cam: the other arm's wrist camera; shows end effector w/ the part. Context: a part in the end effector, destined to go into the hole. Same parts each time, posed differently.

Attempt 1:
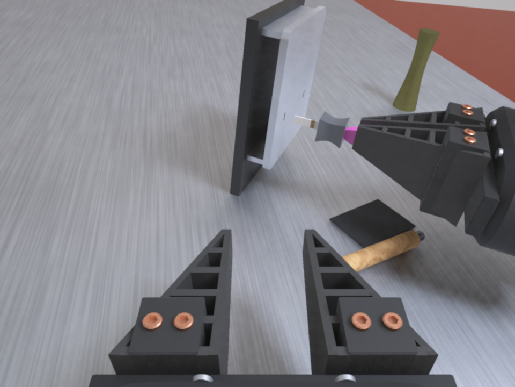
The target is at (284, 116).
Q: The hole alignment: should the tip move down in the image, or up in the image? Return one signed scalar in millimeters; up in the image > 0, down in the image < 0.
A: 0.0
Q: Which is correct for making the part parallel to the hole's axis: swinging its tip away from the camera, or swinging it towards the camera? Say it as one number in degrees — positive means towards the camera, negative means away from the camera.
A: 0.0
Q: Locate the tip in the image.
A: (294, 119)
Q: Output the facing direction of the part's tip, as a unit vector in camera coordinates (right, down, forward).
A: [-0.93, -0.30, 0.23]

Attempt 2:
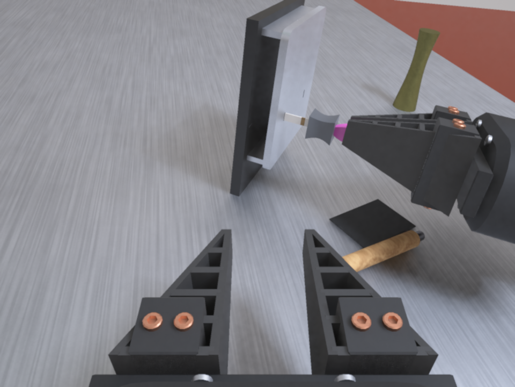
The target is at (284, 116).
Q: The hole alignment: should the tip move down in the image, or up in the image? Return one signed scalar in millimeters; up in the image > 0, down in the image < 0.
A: -0.1
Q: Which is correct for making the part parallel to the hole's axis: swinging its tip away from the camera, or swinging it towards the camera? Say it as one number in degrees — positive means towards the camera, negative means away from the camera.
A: -0.1
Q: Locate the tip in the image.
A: (284, 116)
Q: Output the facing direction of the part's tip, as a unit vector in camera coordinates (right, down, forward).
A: [-0.93, -0.30, 0.23]

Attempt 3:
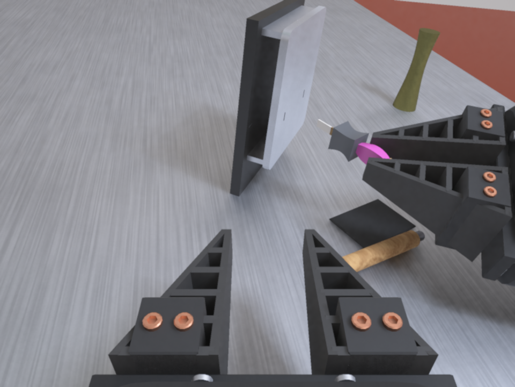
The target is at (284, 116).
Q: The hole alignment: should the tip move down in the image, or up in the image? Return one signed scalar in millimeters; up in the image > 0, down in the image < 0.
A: -1.5
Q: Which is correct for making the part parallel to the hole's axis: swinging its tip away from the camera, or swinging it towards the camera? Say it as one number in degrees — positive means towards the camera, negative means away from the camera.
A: 22.7
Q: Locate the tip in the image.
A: (317, 122)
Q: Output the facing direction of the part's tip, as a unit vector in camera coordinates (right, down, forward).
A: [-0.67, -0.53, 0.52]

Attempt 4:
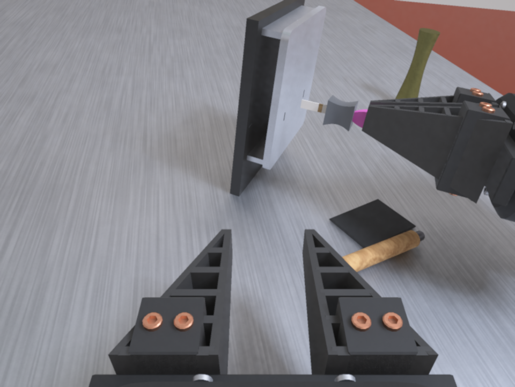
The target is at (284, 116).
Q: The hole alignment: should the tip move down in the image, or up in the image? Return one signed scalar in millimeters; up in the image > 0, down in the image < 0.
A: -8.9
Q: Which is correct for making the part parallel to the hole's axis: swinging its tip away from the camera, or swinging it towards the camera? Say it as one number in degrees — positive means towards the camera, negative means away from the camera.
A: 0.5
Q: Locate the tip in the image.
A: (301, 103)
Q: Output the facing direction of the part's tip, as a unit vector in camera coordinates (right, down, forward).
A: [-0.93, -0.28, 0.24]

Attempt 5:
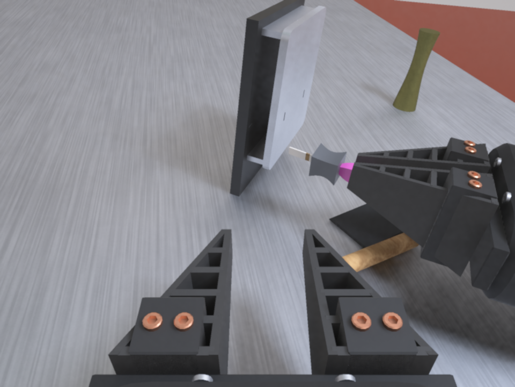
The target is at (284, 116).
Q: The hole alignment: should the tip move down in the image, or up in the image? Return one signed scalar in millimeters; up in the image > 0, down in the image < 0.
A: 16.3
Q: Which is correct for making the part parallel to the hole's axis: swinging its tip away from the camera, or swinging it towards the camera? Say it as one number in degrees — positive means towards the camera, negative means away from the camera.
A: 6.2
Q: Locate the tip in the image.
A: (289, 150)
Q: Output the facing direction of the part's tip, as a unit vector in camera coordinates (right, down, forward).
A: [-0.88, -0.36, 0.32]

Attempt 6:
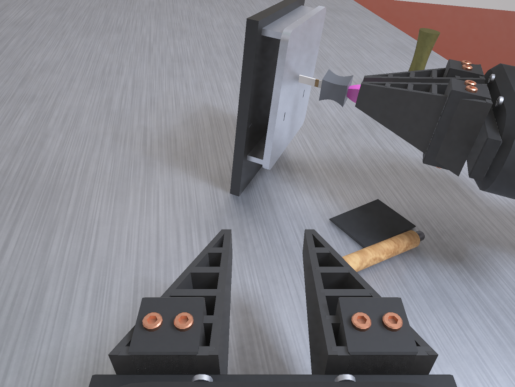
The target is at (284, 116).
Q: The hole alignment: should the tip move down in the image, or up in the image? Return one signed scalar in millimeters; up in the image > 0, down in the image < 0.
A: -21.7
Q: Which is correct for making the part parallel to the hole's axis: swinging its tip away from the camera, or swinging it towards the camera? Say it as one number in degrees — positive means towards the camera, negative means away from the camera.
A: 1.5
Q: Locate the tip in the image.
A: (299, 78)
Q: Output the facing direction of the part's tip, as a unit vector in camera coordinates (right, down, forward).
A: [-0.92, -0.31, 0.25]
